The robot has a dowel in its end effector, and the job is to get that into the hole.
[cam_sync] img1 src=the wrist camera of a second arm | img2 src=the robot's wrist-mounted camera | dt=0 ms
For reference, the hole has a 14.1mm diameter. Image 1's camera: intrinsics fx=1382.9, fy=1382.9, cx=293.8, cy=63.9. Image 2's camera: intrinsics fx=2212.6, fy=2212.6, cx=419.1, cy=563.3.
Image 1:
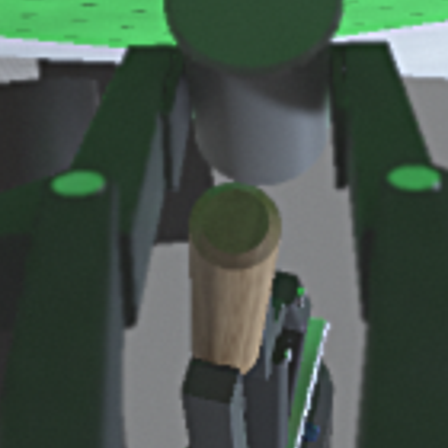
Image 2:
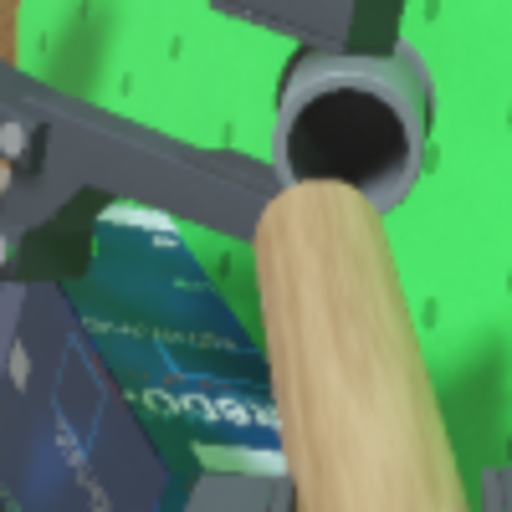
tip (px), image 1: (235, 221)
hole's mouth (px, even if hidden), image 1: (262, 127)
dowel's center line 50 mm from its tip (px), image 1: (228, 307)
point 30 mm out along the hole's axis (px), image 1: (268, 226)
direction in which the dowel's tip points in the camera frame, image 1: [0.07, -0.41, -0.91]
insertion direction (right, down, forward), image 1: [-0.01, -0.53, -0.85]
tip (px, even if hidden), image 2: (319, 238)
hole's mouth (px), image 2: (347, 149)
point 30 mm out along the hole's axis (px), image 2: (337, 206)
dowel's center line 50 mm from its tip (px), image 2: (361, 433)
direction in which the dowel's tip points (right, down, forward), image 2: [-0.11, -0.46, 0.88]
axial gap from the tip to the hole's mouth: 25.8 mm
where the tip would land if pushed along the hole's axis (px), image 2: (329, 186)
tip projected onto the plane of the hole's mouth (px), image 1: (226, 135)
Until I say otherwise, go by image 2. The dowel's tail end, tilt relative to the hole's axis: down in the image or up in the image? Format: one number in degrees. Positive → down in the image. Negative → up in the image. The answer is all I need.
5.9
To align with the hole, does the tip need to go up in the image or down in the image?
up
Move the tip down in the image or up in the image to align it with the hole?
up
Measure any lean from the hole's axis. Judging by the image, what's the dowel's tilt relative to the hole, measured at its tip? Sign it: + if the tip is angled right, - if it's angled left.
-6.7°
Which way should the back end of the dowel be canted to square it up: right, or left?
It should be canted left.
